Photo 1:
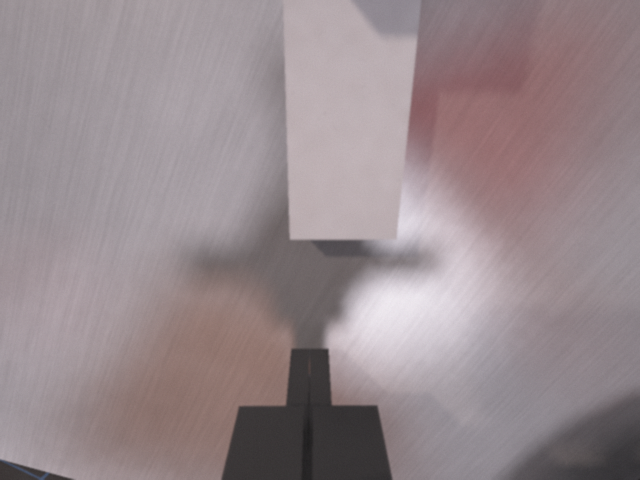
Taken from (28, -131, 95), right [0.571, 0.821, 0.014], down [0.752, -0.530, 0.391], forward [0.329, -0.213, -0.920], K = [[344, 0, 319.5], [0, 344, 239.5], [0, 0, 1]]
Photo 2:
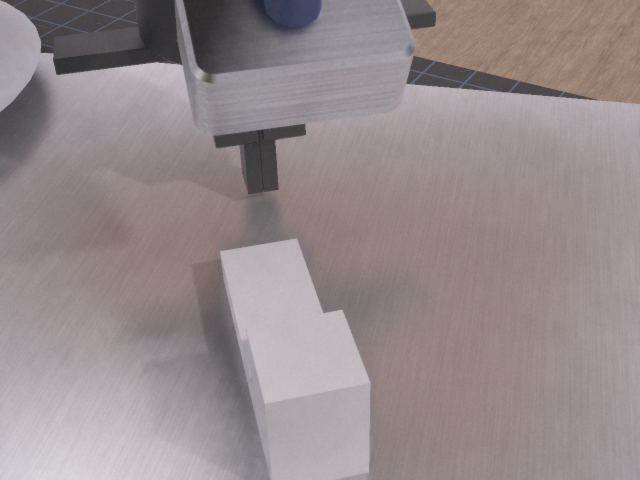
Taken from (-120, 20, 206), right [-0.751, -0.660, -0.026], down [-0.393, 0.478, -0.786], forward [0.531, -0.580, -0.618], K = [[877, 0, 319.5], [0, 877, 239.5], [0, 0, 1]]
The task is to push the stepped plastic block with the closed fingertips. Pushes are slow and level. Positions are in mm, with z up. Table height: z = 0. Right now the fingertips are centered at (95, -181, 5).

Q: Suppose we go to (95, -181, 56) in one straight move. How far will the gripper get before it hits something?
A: All the way
